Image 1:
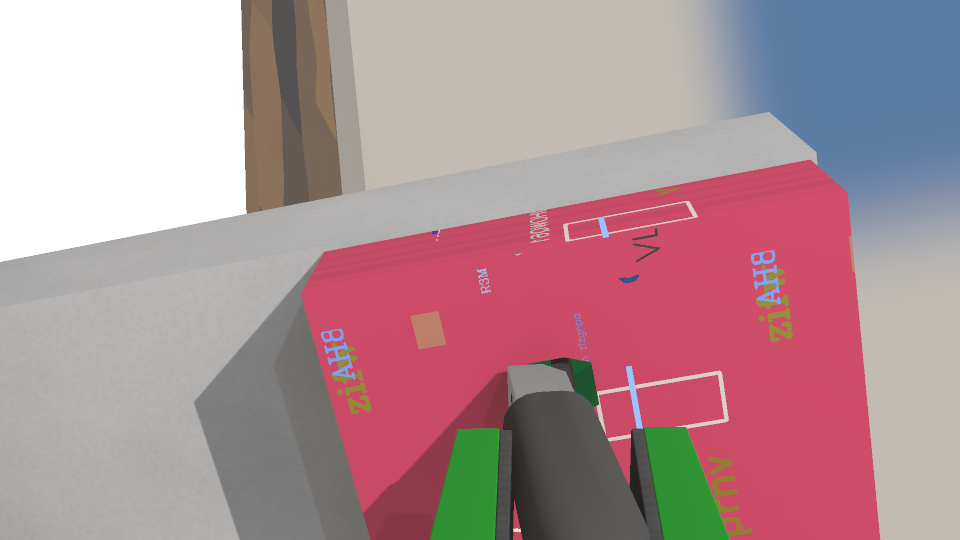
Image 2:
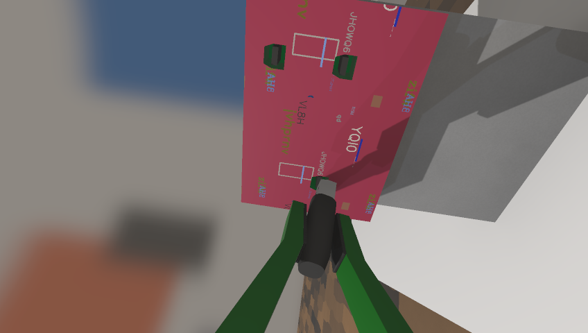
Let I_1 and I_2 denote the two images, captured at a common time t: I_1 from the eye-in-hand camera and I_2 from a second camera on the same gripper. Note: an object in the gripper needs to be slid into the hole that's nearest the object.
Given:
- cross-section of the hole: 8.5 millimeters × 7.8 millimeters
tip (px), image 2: [326, 186]
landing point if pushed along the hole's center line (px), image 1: [536, 391]
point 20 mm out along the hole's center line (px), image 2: [318, 212]
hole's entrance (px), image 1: [564, 388]
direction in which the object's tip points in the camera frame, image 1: [-0.07, -0.26, 0.96]
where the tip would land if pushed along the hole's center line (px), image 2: [326, 185]
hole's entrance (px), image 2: [318, 183]
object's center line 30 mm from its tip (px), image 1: [574, 508]
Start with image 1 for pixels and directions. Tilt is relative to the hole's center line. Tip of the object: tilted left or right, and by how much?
Left by 6°
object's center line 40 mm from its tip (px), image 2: [313, 256]
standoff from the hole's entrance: 1 mm
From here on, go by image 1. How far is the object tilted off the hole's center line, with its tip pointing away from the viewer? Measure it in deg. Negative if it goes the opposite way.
4
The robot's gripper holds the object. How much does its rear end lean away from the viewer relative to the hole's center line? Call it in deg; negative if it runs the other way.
-4
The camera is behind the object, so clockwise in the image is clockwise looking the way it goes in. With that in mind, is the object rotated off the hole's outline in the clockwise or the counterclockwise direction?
It's rotated off in the clockwise direction.
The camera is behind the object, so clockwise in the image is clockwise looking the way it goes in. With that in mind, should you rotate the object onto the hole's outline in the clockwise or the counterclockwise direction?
Rotate it in the counterclockwise direction.
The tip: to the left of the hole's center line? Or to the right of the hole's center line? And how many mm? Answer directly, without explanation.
left, 3 mm
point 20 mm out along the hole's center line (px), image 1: [572, 471]
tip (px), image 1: [536, 393]
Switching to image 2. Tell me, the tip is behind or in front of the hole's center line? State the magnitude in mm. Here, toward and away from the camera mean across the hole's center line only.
behind, 1 mm
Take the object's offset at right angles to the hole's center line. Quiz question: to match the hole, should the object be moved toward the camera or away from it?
Toward it
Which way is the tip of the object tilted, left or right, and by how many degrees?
Right, 7 degrees
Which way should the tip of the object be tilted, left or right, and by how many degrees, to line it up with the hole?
Left, 7 degrees
